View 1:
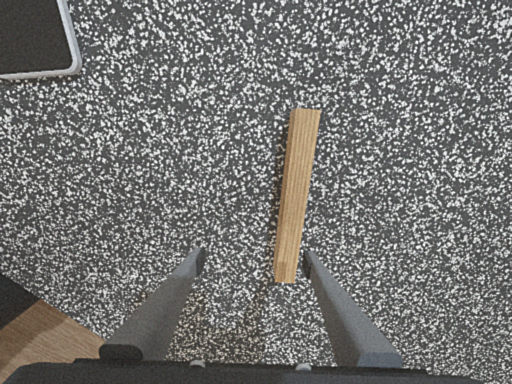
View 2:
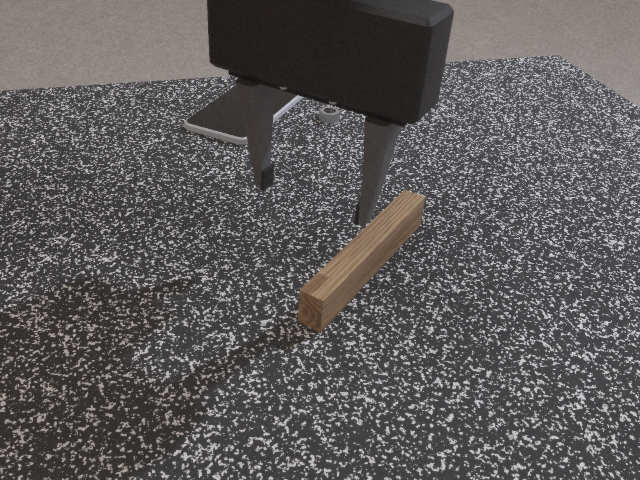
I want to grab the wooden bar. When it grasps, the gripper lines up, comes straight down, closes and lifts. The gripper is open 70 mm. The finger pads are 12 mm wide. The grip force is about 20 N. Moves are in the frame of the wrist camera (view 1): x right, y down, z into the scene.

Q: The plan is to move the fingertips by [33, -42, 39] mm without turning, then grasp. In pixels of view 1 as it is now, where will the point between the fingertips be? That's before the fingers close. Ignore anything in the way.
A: [290, 197]

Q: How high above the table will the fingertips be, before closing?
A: 11 mm

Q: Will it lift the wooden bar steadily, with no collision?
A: Yes

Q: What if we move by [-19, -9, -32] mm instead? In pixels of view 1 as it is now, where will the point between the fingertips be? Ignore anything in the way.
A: [220, 257]

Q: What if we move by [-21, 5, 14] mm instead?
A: [227, 256]
